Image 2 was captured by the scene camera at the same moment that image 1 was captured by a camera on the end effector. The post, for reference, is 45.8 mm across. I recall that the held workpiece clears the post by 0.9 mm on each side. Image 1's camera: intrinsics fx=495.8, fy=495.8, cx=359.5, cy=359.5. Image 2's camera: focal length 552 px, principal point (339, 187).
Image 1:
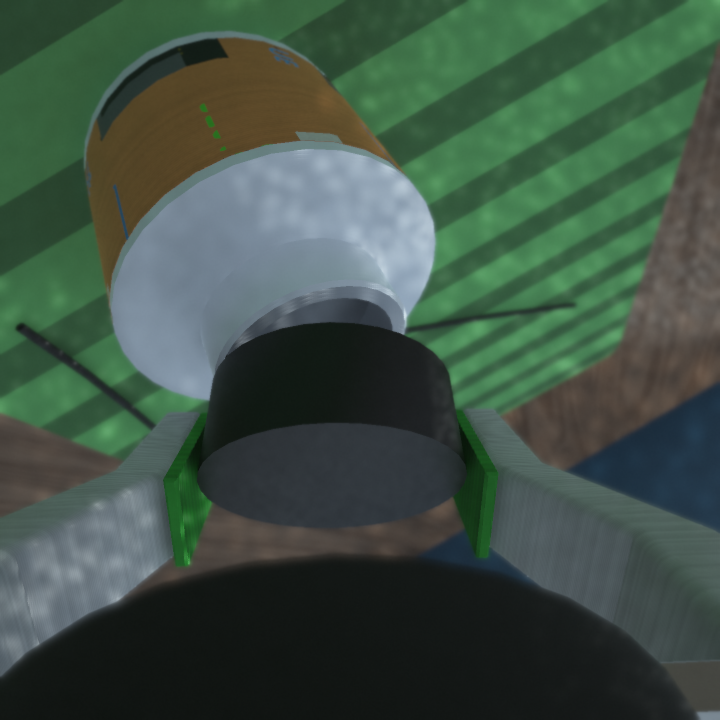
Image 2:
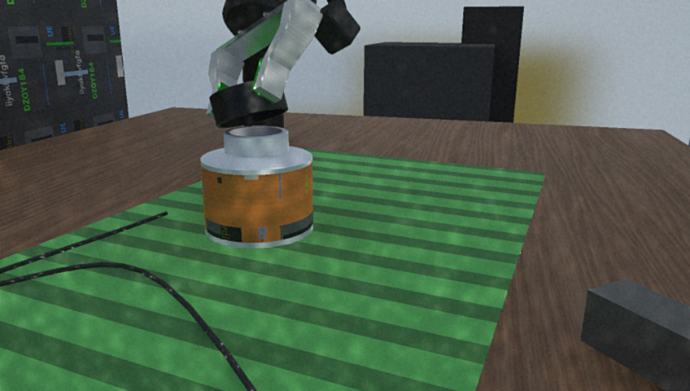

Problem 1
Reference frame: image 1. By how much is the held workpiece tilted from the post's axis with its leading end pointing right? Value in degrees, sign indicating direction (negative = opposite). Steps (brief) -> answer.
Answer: Leading end at (333, 397)
20 mm back along its center line: (333, 484)
If it were straight, that would be at (370, 476)
The difference has a component of 36.0 px left
At about 5.08 px/mm, that's 36.0 / 5.08 = 7.1 mm
Its back end leans asin(7.1 / 20) = 21° that way, so its leading end points right
Answer: +21
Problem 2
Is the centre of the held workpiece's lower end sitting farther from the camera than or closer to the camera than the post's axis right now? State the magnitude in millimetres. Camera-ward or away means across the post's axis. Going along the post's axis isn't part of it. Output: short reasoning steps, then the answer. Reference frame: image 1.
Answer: Image 1: leading end at (333, 397), post at (317, 359)
Image 2: leading end at (253, 118), post at (256, 131)
Let g be the gap along the axis, d the offset away from image 1's camera, and s the offset to the right in image 1
s ≈ -0.5 mm
In image 1 it looks 9.1 mm out along the axis: 0.83 g + 0.56 d = 9.1
In image 2 it looks 9.0 mm out along the axis: 0.98 g - 0.14 d - 0.12 s = 9.0
Solving: g = 9.4 mm, d = 2.3 mm
Answer: 2.3 mm farther
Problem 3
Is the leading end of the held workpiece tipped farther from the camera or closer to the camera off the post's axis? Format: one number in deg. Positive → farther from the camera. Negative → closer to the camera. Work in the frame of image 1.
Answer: +5
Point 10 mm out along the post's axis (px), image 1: (334, 393)
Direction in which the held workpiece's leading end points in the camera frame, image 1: [-0.04, -0.81, 0.59]
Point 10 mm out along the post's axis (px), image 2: (255, 117)
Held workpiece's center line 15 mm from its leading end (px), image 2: (247, 97)
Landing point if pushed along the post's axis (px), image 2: (253, 131)
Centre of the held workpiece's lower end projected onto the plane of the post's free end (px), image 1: (318, 365)
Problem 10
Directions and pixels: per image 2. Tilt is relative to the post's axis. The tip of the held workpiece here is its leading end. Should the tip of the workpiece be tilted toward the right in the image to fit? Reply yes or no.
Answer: no
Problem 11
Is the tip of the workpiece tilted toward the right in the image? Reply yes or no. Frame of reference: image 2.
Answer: yes
